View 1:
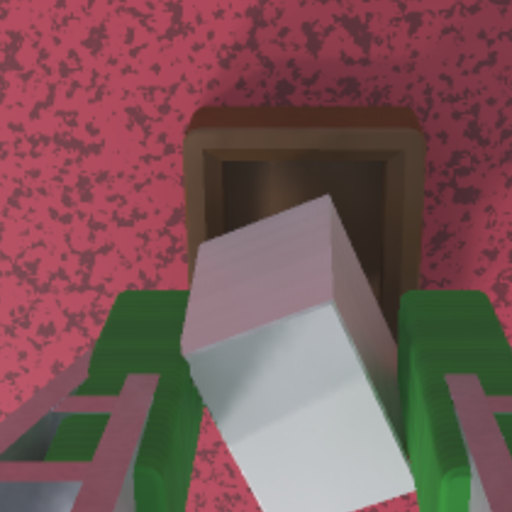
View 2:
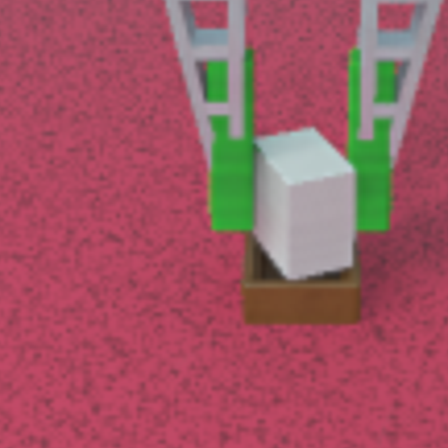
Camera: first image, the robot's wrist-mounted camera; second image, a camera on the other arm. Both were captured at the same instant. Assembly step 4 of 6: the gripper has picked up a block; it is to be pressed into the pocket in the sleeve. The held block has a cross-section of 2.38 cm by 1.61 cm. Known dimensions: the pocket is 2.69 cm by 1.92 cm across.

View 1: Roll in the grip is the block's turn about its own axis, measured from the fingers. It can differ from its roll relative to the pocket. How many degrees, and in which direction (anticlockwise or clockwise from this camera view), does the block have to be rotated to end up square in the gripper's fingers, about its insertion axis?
23°, clockwise

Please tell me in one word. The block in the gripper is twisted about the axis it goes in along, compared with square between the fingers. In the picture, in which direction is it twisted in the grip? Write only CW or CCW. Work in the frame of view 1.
CCW

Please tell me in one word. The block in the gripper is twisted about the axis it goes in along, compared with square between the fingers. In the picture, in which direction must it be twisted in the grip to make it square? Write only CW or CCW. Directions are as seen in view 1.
CW

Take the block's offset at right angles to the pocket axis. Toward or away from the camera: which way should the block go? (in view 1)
Toward the camera

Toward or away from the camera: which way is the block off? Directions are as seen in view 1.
Away from the camera

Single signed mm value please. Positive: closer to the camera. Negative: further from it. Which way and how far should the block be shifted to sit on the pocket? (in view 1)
3.0

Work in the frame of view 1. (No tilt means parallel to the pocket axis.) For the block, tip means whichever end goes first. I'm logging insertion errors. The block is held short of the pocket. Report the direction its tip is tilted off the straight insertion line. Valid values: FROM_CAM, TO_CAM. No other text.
TO_CAM

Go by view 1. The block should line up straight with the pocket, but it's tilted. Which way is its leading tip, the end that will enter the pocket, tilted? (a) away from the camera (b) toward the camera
b

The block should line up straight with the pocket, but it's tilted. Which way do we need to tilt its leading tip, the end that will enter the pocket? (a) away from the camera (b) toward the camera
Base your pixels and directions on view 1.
a

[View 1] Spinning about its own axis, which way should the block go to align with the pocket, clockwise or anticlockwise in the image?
It should go clockwise.

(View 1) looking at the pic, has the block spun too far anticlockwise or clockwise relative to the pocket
anticlockwise
